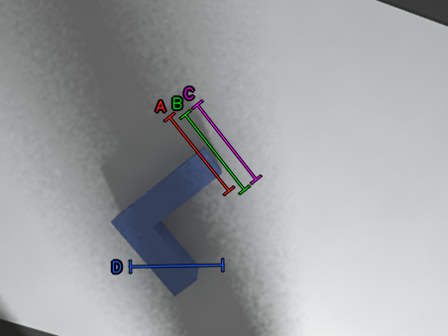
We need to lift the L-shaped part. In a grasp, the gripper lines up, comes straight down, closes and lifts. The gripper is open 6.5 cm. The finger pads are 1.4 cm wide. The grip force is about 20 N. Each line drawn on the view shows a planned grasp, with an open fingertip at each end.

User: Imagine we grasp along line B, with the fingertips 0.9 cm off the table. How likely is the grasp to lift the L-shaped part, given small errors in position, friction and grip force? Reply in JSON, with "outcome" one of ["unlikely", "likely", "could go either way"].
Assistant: {"outcome": "likely"}
